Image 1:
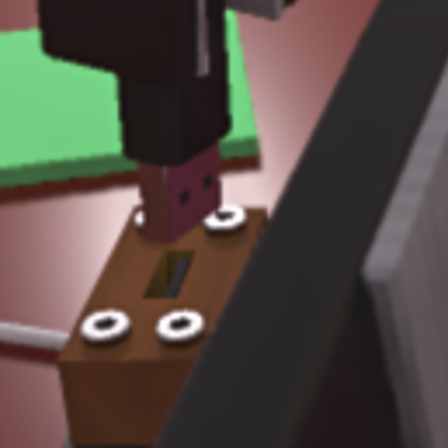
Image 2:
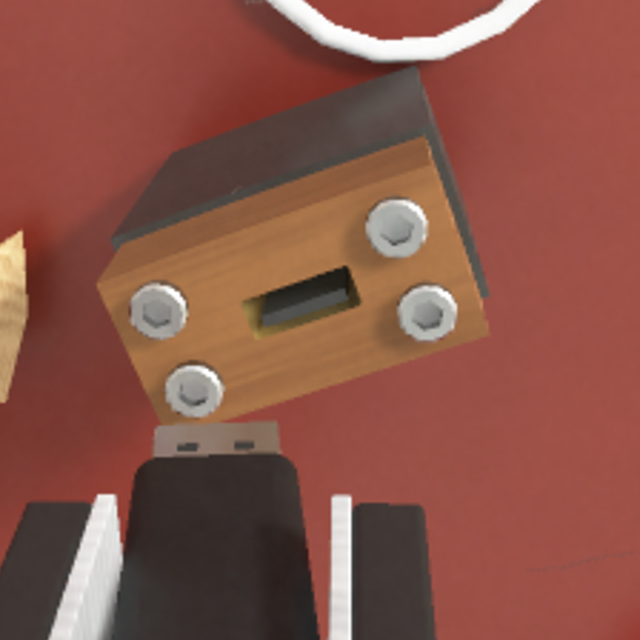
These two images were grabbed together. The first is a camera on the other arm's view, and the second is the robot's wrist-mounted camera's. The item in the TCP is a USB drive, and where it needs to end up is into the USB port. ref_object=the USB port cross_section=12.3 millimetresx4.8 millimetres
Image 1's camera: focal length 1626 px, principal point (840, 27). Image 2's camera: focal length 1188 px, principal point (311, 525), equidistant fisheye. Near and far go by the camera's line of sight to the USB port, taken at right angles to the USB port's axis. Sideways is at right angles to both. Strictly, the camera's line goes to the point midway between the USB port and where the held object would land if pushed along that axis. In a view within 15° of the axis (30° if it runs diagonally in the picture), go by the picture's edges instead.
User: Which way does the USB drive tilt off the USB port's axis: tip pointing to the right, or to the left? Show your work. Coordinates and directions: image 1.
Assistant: Tip at (183, 224)
10 mm back along its center line: (179, 157)
If it were straight, that would be at (176, 162)
The difference has a component of 3.5 px to the right
At about 8.02 px/mm, that's 3.5 / 8.02 = 0.4 mm
Its tail end leans asin(0.4 / 10) = 2° that way, so its tip points to the left
=> left

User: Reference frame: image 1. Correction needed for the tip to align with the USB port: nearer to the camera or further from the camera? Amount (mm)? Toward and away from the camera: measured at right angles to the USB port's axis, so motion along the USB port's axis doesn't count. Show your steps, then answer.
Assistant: Image 1: tip at (183, 224), USB port at (170, 273)
Image 2: tip at (217, 443), USB port at (301, 303)
Let g be the gap along the axis, d the offset away from image 1's camera, and s the offset to the right in image 1
s ≈ 2.6 mm
In image 1 it looks 6.4 mm out along the axis: 0.82 g + 0.57 d = 6.4
In image 2 it looks 14.8 mm out along the axis: 0.34 g - 0.69 d + 0.64 s = 14.8
Solving: g = 15.7 mm, d = -11.3 mm
=> further, 11.3 mm

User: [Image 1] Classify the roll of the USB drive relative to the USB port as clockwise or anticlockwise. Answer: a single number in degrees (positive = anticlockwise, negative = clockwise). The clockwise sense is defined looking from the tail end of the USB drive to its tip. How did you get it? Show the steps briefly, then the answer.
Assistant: Across its tip, its midline runs from (169, 221) to (198, 227)
Matched to the USB port, that would run from (166, 223) to (201, 224)
So it's rolled about 20° clockwise
=> -20

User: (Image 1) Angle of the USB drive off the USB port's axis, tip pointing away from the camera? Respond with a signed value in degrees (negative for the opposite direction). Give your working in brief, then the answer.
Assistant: Tip at (183, 224)
10 mm back along its center line: (179, 157)
If it were straight, that would be at (176, 162)
The difference has a component of 4.3 px further from the camera
At about 3.8 px/mm, that's 4.3 / 3.8 = 1.1 mm
Its tail end leans asin(1.1 / 10) = 6° that way, so its tip points nearer to the camera
=> -6

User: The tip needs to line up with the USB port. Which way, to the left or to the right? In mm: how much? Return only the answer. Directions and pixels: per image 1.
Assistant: left, 2.6 mm

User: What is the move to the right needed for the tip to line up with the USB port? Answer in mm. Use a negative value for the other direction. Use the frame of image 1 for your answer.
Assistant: -2.6
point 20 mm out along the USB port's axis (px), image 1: (155, 157)
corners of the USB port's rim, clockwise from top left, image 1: (164, 249), (197, 249), (176, 298), (141, 298)
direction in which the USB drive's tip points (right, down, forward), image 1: [-0.08, 0.94, 0.34]
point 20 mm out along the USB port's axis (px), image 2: (289, 376)
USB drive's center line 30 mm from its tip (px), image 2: (216, 606)
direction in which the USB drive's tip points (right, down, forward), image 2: [-0.07, -0.47, 0.88]
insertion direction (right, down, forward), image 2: [0.05, -0.50, 0.86]
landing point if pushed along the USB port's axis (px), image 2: (233, 380)
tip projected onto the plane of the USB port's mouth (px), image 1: (194, 316)
